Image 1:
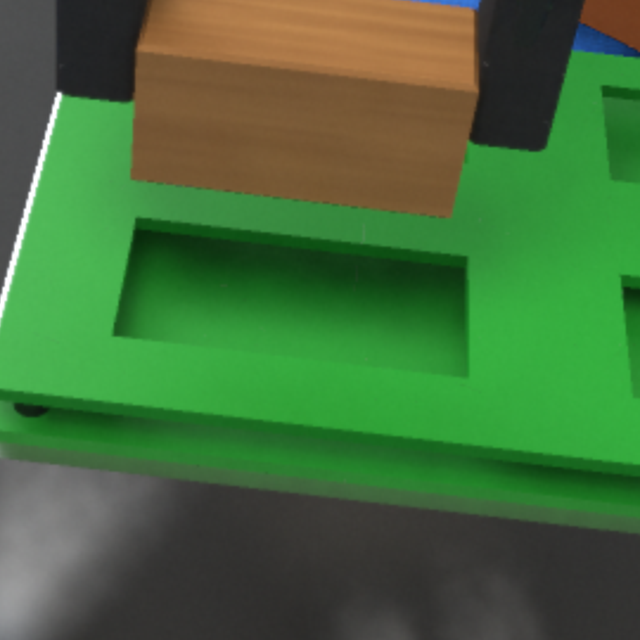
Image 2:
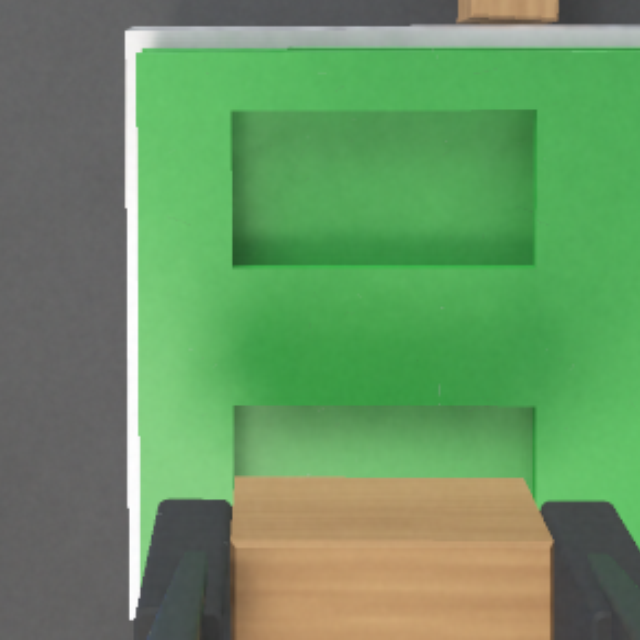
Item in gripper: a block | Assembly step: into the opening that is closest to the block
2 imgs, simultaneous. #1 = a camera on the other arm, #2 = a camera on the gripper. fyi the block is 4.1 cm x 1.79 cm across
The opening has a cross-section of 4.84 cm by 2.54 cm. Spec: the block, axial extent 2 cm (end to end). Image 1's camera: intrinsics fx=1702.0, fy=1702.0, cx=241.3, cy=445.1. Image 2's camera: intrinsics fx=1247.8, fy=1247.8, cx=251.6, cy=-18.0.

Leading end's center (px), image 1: (294, 159)
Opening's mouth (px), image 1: (296, 294)
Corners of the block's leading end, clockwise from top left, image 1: (151, 104), (445, 140), (445, 218), (135, 180)
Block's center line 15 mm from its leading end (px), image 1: (307, 62)
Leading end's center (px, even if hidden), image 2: (378, 537)
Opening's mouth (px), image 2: (384, 483)
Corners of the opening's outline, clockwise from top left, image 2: (232, 405), (535, 406), (535, 562), (233, 561)
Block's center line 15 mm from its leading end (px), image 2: (388, 591)
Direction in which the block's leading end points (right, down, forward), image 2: [0.02, -0.02, 1.00]
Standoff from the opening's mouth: 22 mm
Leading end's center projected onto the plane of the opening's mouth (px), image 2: (367, 473)
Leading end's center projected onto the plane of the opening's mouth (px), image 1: (278, 284)

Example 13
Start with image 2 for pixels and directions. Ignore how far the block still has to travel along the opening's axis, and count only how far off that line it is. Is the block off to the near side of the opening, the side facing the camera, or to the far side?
near

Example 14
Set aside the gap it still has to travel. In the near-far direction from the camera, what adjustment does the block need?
Move it farther from the camera.

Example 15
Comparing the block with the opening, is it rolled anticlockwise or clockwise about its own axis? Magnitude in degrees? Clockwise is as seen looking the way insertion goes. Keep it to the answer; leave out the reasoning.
0°

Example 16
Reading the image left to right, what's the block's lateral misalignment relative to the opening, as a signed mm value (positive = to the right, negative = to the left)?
-2 mm

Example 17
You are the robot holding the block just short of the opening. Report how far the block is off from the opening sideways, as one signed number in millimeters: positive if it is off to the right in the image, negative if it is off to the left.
-2 mm

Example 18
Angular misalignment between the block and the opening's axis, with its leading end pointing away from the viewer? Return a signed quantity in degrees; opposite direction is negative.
0
